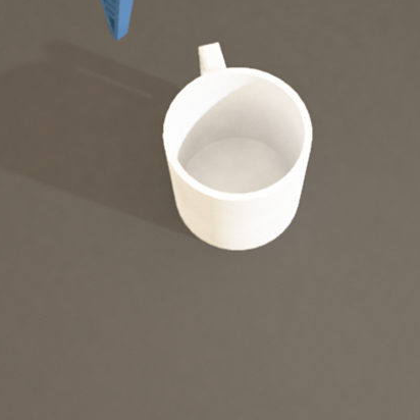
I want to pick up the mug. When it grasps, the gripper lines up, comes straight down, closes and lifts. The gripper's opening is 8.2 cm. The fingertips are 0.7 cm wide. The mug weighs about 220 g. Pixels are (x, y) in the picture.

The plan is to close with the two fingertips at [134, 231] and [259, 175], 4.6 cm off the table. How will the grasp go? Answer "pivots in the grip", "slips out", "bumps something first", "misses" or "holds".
holds
